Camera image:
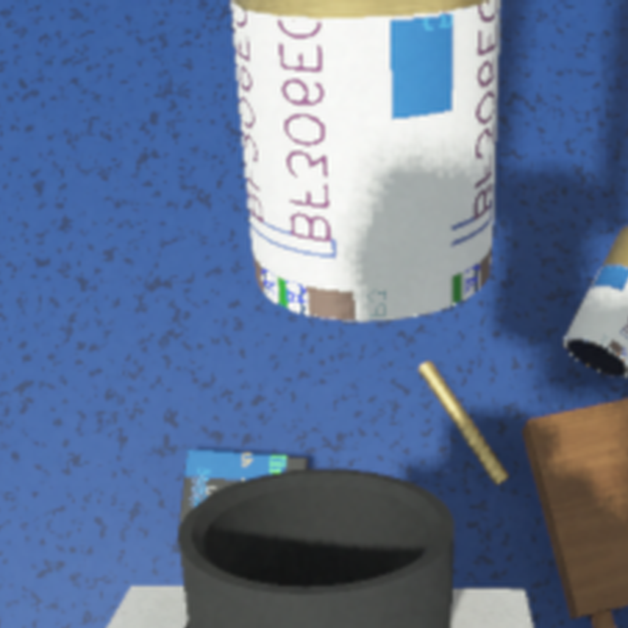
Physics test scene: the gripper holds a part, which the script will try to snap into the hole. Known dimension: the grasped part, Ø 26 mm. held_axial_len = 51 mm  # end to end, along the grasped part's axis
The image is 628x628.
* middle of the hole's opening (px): (316, 524)
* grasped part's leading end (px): (373, 268)
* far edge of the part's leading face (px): (369, 222)
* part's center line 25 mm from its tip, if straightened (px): (375, 45)
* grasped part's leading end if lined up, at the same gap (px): (309, 276)
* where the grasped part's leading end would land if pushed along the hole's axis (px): (373, 510)
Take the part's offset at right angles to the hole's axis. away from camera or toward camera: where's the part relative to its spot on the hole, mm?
away from camera, 3.4 mm
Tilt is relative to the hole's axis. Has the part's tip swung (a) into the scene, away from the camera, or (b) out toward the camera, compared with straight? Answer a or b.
a
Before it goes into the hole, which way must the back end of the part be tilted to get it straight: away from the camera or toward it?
The back end must be tilted 13° away from the camera.
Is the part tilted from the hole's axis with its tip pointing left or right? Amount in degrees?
right, 2°
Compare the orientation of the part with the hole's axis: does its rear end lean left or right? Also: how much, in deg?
left, 2°
